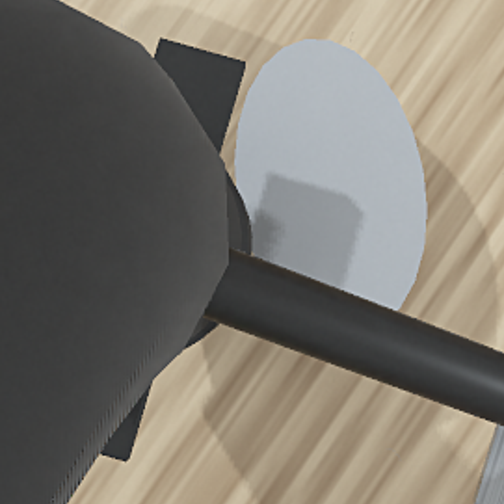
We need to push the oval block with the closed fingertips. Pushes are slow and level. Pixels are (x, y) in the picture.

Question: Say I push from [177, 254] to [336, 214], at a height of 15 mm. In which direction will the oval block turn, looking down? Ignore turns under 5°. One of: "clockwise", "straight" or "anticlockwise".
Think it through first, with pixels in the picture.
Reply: In the picture, it goes mostly right.
The center of mass is at [328, 190].
The push's line passes below the center of mass.
Pushing right, below the center of mass, turns it counterclockwise.
Answer: anticlockwise
